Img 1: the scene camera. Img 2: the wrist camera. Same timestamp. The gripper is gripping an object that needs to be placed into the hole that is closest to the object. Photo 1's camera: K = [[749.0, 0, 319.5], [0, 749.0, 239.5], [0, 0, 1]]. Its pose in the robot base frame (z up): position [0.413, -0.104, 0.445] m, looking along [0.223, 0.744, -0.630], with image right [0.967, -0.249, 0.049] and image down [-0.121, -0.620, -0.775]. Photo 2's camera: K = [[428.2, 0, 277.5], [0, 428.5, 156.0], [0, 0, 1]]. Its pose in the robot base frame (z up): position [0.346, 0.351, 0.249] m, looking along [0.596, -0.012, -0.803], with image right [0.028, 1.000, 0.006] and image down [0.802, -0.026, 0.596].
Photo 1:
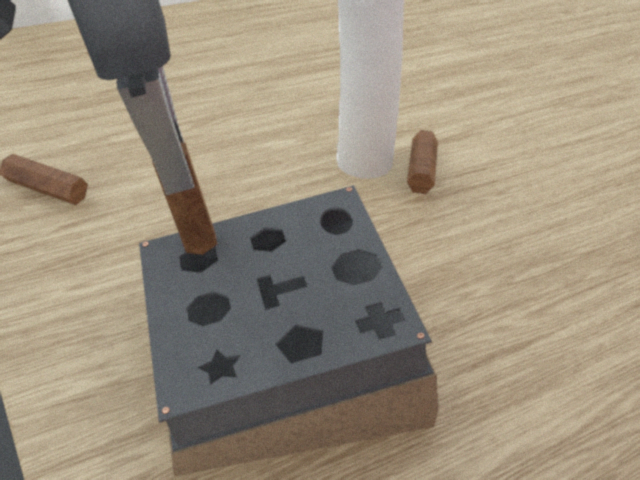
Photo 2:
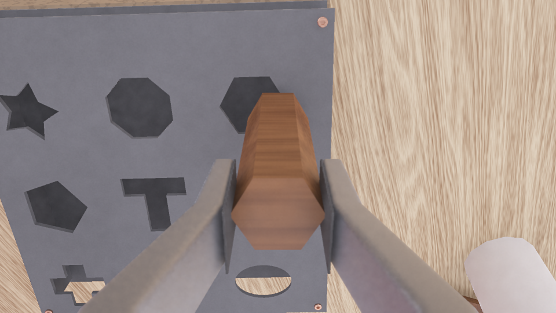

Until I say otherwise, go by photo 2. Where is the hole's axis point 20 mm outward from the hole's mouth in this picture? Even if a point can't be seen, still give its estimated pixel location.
(251, 120)

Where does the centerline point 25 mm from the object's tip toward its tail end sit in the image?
(278, 137)

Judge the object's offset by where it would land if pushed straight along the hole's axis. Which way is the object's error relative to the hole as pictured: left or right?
Right

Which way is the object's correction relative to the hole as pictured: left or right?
Left

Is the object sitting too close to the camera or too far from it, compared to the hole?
Too far

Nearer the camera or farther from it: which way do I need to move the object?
Nearer the camera.

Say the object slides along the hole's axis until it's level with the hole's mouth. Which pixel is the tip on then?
(277, 114)

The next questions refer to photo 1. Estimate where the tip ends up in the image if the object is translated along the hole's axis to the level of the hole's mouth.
(202, 247)

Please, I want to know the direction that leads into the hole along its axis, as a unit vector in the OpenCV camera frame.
[0.13, 0.74, 0.66]

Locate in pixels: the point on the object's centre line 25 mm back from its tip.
(192, 218)

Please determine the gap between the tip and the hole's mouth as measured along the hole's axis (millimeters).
5.1

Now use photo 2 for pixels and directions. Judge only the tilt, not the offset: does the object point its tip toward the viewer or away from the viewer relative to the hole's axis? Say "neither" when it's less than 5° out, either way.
neither

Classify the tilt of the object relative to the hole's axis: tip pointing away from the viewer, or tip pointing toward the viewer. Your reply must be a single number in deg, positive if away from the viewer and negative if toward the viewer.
1

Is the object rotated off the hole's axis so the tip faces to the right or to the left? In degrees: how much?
0°

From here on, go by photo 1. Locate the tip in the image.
(200, 242)

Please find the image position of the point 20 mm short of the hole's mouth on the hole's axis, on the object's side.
(192, 239)

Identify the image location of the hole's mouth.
(198, 258)

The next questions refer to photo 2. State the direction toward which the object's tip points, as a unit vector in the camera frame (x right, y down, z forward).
[0.00, -0.42, 0.91]

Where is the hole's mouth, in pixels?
(253, 106)

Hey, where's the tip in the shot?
(278, 118)

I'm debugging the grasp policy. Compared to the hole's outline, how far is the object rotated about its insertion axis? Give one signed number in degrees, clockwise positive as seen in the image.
2°

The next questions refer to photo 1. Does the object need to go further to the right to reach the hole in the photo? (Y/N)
N

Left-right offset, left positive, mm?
-5.5 mm
